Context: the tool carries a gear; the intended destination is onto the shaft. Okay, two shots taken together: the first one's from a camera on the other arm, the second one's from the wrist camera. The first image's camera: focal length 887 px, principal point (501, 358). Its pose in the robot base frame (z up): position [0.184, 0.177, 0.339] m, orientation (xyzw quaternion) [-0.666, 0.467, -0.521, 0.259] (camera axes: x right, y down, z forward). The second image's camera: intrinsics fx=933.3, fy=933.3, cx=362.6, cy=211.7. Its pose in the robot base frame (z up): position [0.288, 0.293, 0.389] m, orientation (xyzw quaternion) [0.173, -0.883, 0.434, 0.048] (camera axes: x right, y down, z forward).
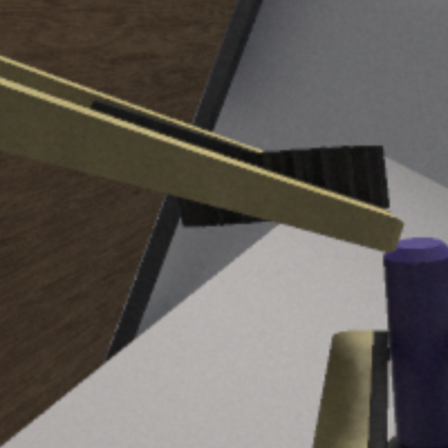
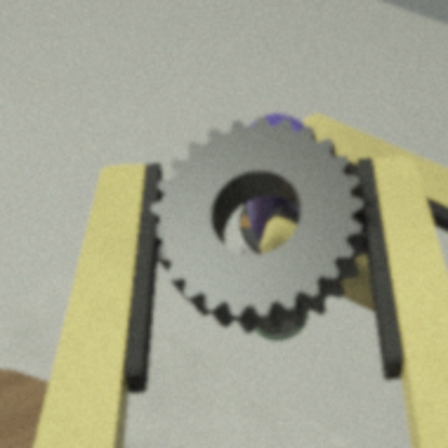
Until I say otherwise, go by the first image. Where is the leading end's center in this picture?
(288, 216)
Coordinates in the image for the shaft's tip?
(418, 242)
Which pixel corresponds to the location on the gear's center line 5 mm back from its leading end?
(283, 181)
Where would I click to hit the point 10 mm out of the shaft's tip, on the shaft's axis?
(414, 175)
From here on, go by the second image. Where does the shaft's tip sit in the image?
(277, 138)
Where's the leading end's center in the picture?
(267, 235)
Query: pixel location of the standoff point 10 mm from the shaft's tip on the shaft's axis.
(277, 106)
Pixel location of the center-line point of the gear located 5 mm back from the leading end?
(260, 222)
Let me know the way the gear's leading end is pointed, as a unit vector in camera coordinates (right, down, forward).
[0.08, 0.38, 0.92]
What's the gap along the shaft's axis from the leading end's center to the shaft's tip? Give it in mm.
5.4 mm
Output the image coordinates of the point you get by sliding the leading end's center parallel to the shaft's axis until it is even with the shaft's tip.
(267, 249)
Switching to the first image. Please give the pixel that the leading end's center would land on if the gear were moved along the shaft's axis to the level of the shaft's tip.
(292, 253)
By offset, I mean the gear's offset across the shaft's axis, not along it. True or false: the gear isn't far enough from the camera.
True
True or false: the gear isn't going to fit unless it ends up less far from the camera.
False
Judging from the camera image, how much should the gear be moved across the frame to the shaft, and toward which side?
18.2 mm toward the right
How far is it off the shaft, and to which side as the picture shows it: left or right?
18.2 mm to the left
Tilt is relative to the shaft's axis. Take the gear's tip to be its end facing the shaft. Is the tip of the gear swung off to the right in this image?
Yes.
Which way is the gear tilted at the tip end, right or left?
Right
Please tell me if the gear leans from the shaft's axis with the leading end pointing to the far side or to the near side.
Near side
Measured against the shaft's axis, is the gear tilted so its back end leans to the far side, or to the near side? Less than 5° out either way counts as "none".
Far side
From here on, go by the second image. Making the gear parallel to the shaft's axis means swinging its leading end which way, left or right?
Left
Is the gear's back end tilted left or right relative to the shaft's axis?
Left
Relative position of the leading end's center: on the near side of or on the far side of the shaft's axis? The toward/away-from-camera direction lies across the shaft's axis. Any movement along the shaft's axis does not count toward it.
Near side
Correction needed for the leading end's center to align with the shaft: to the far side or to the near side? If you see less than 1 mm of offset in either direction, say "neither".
Far side
